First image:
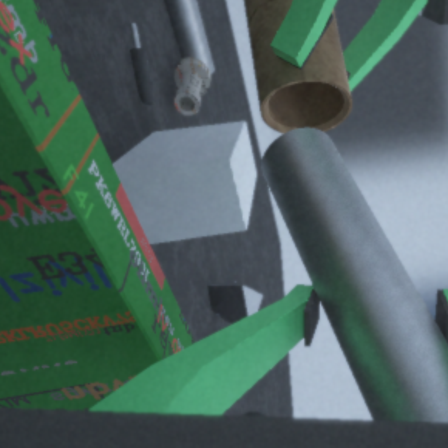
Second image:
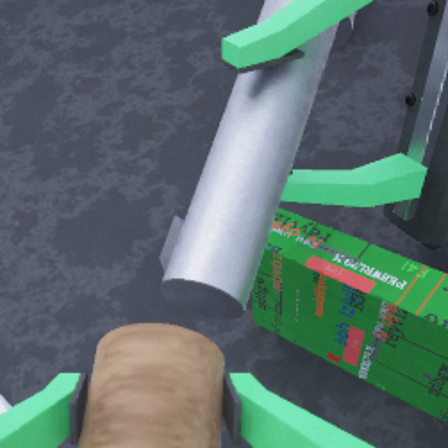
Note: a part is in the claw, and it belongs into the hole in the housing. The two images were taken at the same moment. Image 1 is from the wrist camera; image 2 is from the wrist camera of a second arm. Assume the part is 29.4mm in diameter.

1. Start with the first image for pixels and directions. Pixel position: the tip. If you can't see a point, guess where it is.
(298, 159)
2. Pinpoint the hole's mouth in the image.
(307, 110)
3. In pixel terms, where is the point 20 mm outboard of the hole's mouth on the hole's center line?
(314, 152)
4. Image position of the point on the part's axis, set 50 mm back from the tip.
(349, 259)
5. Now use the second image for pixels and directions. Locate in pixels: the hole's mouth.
(160, 359)
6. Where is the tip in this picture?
(201, 300)
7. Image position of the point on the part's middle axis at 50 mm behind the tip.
(245, 174)
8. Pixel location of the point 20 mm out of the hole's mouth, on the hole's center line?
(166, 306)
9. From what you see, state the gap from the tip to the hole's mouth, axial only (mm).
28 mm
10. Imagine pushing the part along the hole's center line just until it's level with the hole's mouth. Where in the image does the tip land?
(195, 371)
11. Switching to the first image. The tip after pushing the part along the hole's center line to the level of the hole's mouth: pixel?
(288, 97)
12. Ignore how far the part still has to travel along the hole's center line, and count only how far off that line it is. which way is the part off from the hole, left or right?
left
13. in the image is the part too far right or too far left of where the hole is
too far left
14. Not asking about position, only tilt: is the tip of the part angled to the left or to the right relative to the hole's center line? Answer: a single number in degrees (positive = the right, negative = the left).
-13
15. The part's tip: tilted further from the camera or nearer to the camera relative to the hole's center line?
Further
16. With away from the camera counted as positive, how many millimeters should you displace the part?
10 mm
